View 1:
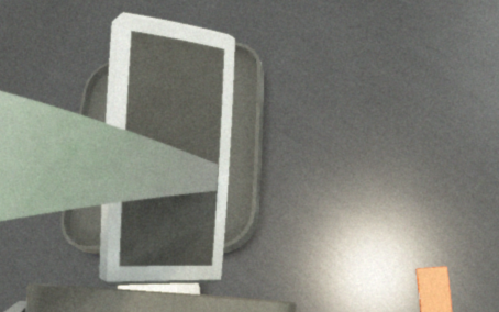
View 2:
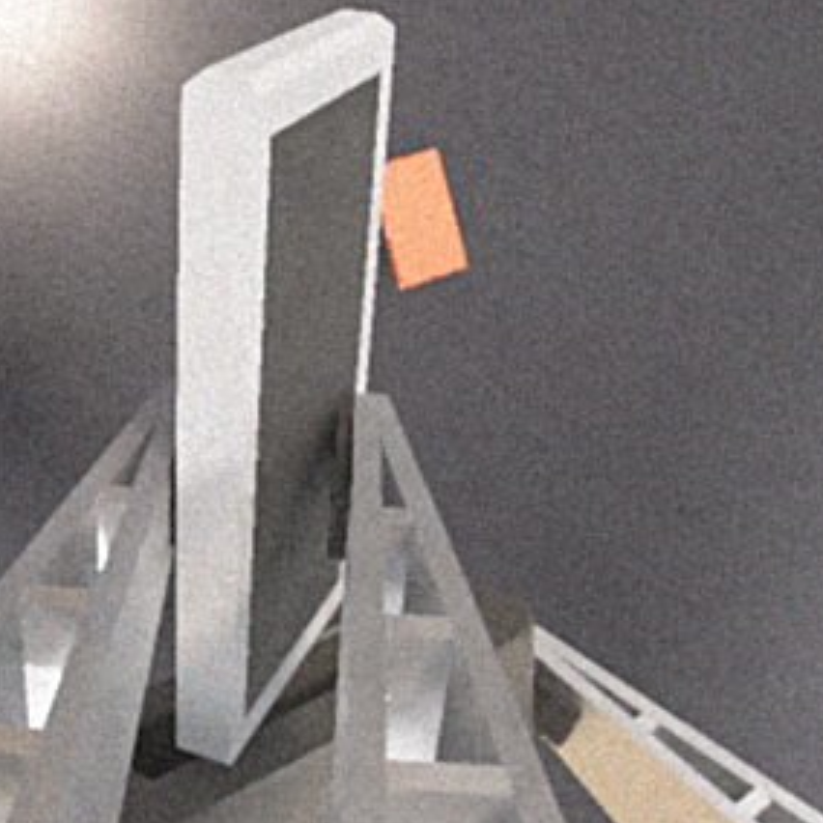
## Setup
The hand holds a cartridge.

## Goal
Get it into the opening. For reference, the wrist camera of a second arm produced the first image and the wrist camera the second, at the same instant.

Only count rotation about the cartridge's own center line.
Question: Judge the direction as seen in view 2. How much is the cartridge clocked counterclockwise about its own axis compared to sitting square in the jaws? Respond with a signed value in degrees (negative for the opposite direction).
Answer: -19

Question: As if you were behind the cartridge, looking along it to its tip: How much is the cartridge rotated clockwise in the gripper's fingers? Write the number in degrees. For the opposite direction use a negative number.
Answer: 19

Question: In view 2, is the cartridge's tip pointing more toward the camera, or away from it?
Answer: away
